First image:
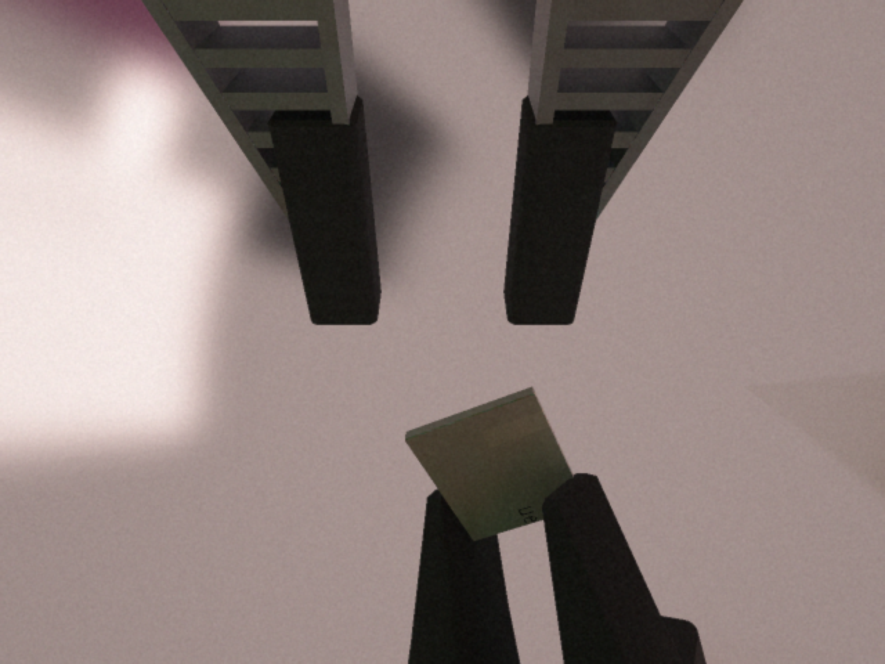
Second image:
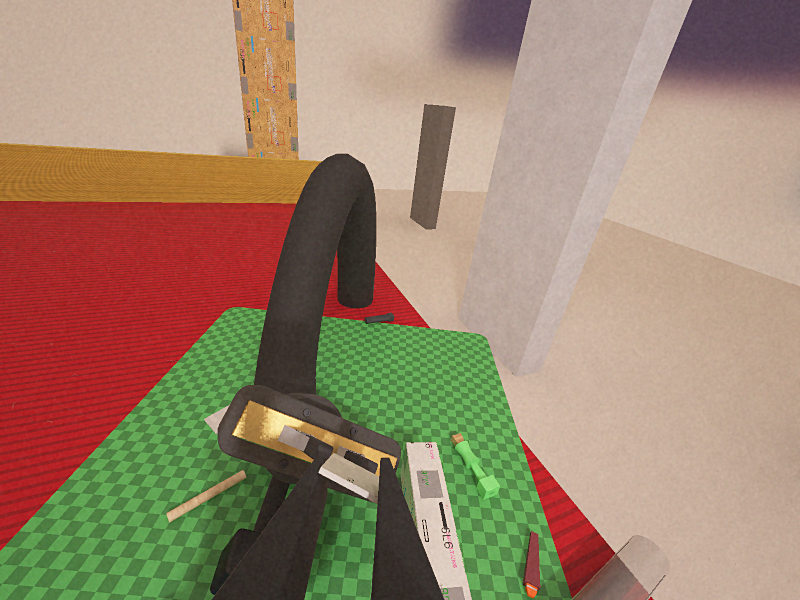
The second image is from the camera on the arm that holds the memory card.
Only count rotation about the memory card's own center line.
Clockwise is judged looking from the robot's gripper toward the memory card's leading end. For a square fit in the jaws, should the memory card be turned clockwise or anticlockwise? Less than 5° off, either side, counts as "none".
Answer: anticlockwise
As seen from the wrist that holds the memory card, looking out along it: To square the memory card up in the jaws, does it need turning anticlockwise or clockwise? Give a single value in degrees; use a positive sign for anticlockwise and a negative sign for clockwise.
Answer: +27
